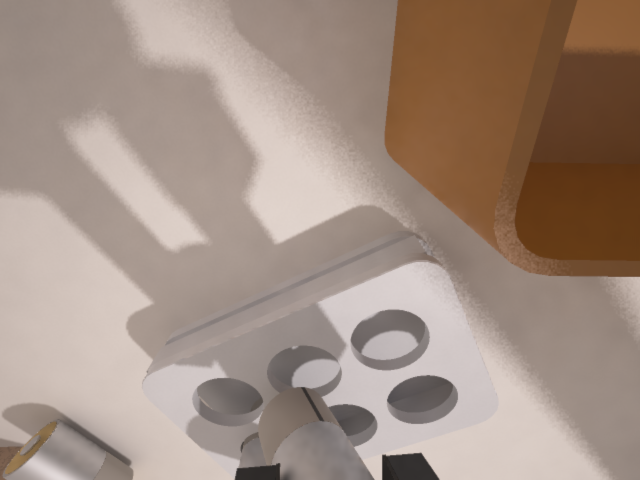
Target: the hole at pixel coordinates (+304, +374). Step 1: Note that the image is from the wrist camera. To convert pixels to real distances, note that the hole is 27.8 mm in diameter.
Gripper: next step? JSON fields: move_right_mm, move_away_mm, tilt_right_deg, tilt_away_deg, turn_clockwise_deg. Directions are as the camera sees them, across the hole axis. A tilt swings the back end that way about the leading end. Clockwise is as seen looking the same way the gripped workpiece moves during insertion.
{"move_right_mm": 3.1, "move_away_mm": -15.0, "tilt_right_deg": -20, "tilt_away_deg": 20, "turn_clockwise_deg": 0}
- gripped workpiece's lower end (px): x=293, y=420
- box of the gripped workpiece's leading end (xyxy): [258, 386, 325, 453]
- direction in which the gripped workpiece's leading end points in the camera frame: [-0.36, -0.11, 0.92]
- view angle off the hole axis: 48°
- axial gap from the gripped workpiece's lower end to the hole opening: 7.7 mm
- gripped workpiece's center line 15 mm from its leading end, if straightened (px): x=289, y=463
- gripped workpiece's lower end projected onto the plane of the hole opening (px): x=294, y=401
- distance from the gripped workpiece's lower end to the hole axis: 15.4 mm
